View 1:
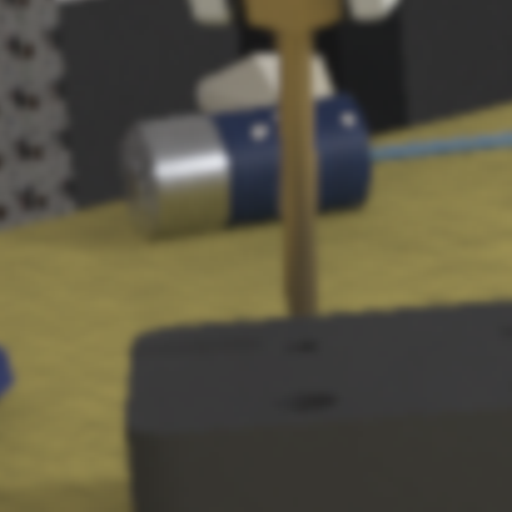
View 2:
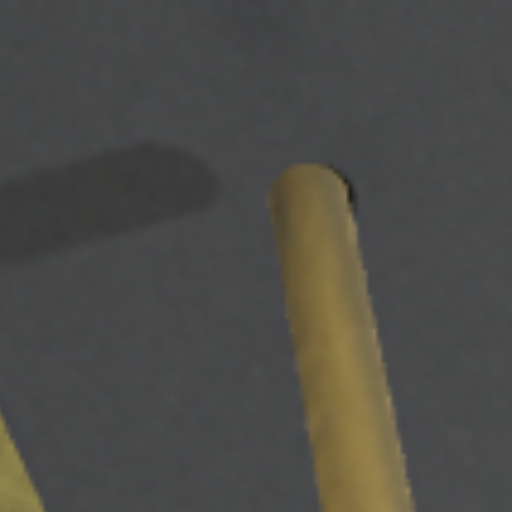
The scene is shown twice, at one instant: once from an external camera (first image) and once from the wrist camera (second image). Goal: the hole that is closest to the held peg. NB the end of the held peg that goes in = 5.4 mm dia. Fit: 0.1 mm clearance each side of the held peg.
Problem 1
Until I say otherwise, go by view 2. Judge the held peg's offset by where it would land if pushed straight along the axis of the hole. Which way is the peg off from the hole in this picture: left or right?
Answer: left
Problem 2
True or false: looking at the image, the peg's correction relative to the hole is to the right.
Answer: True
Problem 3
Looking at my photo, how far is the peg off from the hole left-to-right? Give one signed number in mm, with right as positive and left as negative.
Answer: -1 mm
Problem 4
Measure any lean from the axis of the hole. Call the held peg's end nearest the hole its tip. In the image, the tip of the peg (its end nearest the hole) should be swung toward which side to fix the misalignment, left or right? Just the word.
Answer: right
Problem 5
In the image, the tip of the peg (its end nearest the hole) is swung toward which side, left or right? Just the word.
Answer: left
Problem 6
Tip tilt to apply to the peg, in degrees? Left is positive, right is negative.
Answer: -12°
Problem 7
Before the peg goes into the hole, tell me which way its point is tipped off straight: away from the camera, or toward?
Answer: Toward
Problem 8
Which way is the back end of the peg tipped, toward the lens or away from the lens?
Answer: Away from the lens
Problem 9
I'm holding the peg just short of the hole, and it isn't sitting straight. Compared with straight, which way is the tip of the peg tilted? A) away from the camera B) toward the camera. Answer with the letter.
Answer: B
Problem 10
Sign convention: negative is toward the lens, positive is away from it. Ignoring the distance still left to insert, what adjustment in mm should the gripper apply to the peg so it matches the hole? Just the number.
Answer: 2
